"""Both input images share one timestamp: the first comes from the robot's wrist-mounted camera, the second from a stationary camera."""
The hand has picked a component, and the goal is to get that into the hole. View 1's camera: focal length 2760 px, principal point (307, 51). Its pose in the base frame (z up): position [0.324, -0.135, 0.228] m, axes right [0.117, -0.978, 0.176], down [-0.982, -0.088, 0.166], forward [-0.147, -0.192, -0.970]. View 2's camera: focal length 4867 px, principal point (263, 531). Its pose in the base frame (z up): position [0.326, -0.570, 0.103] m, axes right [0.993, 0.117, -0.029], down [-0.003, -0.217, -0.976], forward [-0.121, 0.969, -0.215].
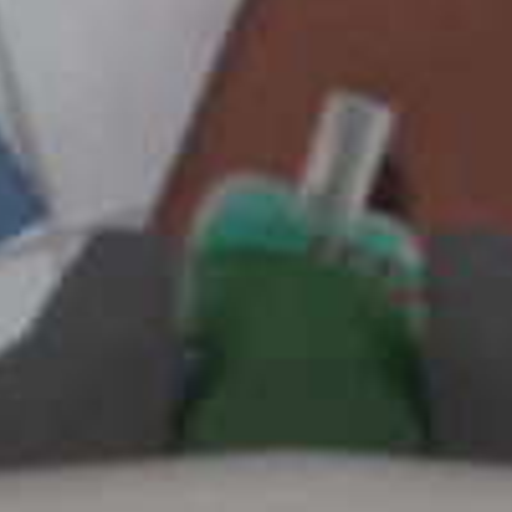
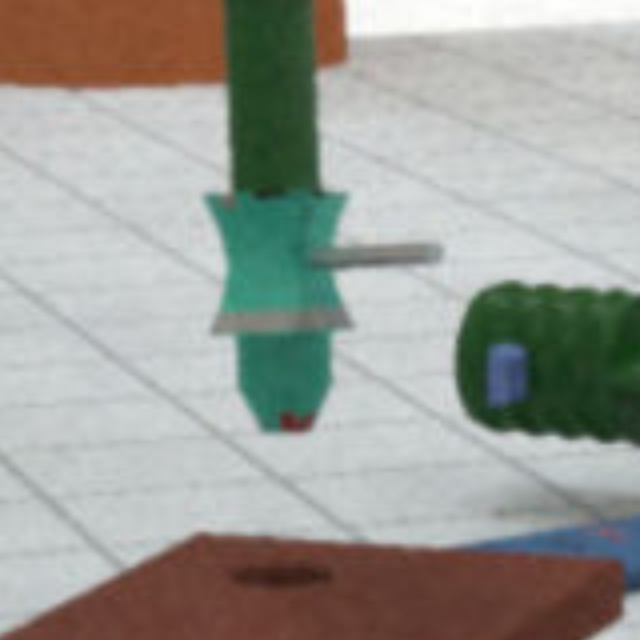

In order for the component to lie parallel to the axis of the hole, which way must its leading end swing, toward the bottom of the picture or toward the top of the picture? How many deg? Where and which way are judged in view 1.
down, 1 degree
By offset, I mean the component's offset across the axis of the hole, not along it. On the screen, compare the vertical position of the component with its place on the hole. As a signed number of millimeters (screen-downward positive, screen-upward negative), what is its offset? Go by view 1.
-0.6 mm
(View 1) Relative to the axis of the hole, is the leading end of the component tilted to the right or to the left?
right
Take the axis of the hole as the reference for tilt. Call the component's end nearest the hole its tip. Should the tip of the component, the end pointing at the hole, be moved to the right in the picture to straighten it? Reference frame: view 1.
No
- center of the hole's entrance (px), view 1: (361, 202)
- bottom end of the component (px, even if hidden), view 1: (303, 227)
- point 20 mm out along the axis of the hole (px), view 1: (414, 261)
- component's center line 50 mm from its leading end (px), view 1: (302, 434)
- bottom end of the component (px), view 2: (287, 433)
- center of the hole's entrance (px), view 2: (283, 574)
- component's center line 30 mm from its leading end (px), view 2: (271, 71)
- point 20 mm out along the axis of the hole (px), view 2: (276, 334)
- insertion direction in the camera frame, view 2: [0.03, 0.98, 0.22]
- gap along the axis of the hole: 10.5 mm
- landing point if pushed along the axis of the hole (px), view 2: (290, 556)
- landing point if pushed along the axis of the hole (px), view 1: (281, 197)
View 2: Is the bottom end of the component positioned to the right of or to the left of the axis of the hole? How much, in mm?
right, 0.7 mm
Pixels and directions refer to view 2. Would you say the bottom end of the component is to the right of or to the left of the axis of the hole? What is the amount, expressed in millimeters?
right, 0.7 mm
